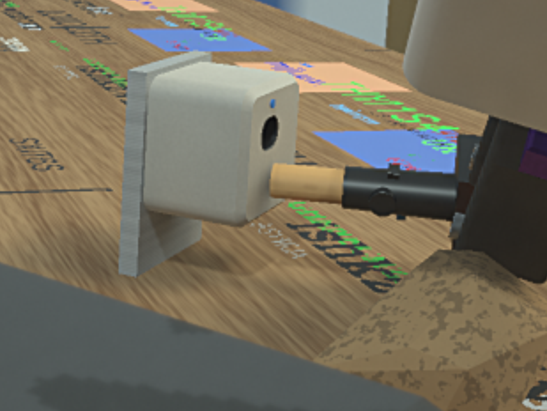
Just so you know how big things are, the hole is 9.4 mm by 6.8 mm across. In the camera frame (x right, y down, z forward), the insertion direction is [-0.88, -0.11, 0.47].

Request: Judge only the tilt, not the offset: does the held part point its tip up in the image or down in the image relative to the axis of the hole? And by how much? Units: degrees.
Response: 4° down
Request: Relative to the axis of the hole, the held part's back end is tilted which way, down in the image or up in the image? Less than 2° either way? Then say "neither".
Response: up
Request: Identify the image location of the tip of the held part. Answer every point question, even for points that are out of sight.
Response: (272, 180)
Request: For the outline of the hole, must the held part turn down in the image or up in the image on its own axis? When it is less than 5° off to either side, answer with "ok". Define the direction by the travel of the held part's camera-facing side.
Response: up
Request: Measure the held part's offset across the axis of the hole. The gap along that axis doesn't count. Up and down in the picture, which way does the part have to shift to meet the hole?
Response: Up
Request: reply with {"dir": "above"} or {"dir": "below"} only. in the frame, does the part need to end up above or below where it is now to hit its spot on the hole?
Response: {"dir": "above"}
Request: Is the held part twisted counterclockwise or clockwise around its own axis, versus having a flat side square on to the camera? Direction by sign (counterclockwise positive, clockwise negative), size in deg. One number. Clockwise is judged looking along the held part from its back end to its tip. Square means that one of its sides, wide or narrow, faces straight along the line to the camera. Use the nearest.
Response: 25
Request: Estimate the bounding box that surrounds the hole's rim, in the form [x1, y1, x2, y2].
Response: [261, 116, 278, 149]
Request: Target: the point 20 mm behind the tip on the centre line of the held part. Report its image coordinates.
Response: (367, 189)
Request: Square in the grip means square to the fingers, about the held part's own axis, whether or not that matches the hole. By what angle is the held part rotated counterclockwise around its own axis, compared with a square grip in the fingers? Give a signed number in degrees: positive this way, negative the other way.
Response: -31
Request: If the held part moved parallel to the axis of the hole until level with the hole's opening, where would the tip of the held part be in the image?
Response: (266, 179)
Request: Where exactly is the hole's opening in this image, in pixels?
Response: (269, 133)
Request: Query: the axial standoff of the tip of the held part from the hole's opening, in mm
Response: 1.3
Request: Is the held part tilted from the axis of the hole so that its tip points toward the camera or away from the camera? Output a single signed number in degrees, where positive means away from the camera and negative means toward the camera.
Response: -15
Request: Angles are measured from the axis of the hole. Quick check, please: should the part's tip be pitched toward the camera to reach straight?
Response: No
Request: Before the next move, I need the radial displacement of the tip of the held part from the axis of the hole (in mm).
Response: 10.1
